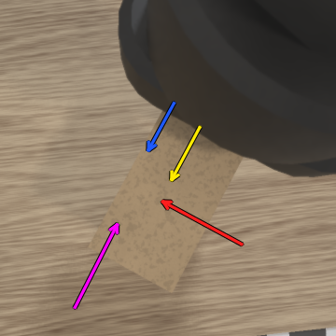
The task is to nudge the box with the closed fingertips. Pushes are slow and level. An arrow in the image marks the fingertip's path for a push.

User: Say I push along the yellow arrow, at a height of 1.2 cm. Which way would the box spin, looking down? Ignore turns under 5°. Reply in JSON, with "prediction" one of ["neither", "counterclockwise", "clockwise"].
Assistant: {"prediction": "neither"}
